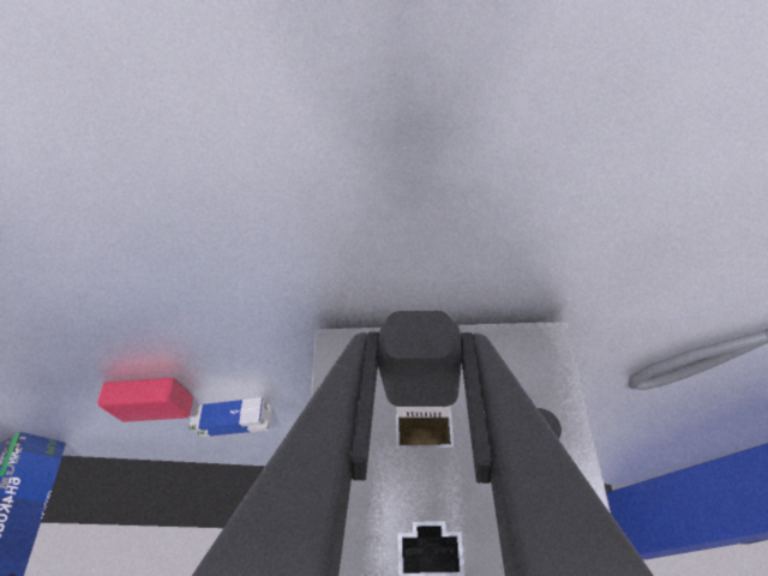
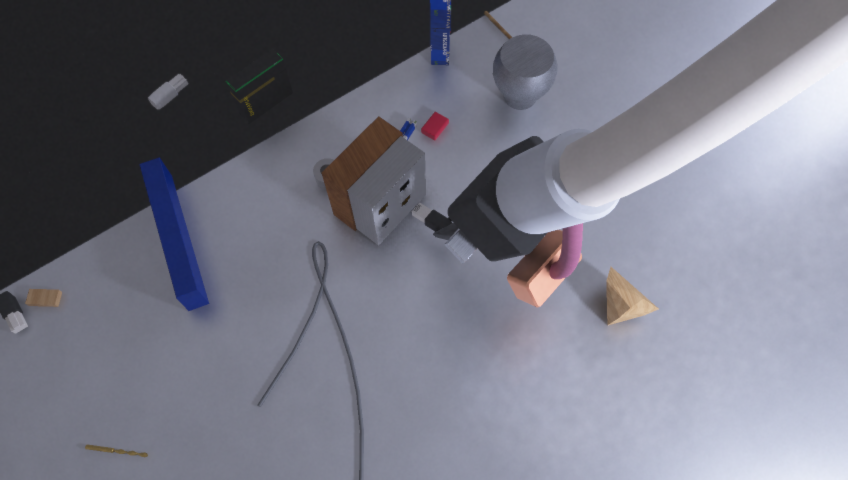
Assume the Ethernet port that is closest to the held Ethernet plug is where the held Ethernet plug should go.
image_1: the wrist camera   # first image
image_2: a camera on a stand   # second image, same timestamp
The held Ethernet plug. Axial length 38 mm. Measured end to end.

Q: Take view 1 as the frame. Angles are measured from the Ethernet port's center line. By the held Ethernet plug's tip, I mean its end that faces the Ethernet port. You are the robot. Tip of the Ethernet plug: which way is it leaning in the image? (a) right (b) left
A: a
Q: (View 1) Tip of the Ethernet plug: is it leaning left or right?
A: Right.
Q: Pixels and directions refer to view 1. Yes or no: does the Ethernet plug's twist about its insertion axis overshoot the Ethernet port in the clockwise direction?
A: Yes
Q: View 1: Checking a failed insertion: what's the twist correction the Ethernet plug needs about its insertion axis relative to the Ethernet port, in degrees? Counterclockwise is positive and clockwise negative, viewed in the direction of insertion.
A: 2.5°
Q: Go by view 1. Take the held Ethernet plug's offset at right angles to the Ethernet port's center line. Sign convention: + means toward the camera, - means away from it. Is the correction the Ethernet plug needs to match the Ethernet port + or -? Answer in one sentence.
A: The correction is +.
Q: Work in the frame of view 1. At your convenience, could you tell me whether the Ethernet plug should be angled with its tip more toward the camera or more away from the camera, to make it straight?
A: Toward
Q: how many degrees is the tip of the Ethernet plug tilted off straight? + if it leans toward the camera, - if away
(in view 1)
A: -4.8°
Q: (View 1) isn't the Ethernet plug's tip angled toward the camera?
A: no
